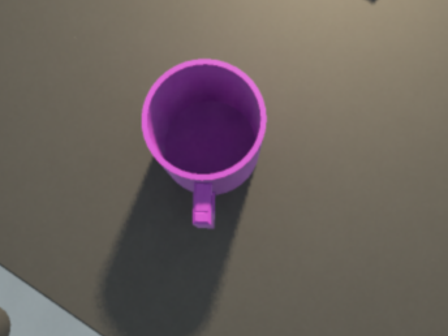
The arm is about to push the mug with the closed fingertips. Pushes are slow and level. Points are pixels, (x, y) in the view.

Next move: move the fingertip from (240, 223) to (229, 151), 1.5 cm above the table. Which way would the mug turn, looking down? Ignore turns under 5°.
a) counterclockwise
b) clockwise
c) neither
a
